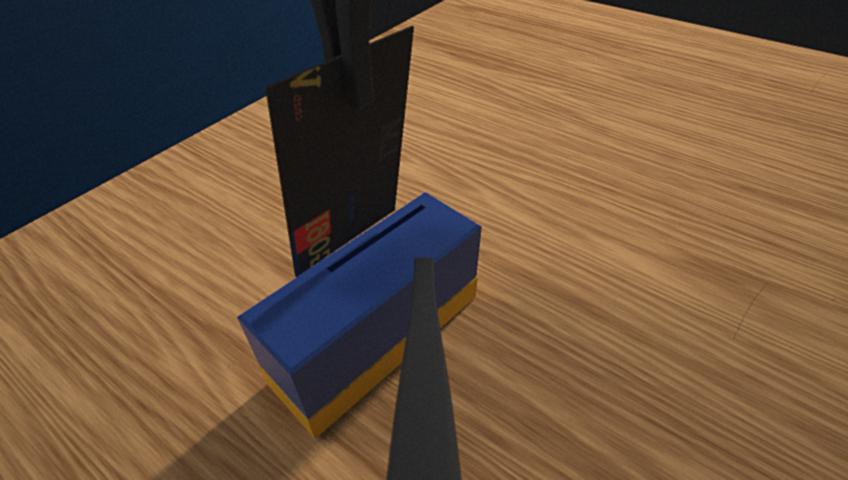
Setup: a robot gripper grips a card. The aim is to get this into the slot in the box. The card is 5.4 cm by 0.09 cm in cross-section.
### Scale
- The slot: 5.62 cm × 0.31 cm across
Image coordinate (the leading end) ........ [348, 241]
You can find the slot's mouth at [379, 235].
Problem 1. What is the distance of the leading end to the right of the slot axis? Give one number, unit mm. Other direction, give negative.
-13.6
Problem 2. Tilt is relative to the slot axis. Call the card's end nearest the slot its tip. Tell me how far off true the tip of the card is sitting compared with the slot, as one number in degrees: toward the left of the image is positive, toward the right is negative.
5.9°
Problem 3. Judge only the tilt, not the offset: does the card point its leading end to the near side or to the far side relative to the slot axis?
far side
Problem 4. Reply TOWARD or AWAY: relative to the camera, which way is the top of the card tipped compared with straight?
TOWARD
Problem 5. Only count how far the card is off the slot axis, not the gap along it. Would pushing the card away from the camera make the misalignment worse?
No
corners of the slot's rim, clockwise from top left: [326, 268], [421, 204], [426, 207], [331, 272]
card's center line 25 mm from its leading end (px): [348, 200]
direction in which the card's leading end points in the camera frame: [-0.12, 0.62, 0.77]
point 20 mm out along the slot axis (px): [376, 201]
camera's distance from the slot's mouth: 21.6 cm
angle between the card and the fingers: 9.3 degrees
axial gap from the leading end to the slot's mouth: 6.0 mm
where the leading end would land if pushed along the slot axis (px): [350, 251]
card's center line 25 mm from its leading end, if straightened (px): [340, 195]
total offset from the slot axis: 15.4 mm
